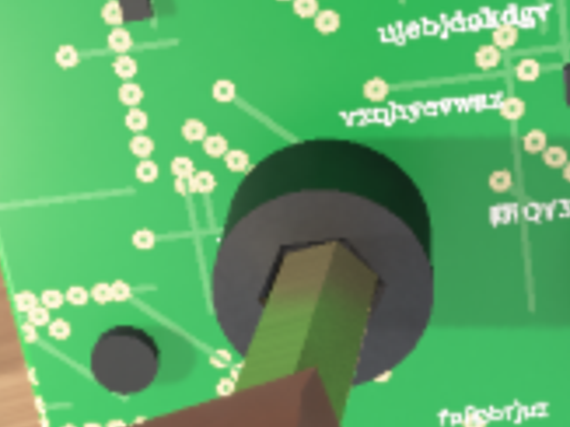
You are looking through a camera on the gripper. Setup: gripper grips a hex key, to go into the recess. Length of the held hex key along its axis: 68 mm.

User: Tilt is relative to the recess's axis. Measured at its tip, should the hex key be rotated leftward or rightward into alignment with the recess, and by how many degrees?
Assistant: Leftward, 5°
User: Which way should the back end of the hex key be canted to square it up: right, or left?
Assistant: It should be canted right.
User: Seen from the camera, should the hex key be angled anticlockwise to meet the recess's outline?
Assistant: No
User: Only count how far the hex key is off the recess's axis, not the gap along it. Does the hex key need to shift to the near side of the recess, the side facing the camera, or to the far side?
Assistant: far
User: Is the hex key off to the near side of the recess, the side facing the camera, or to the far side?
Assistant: near
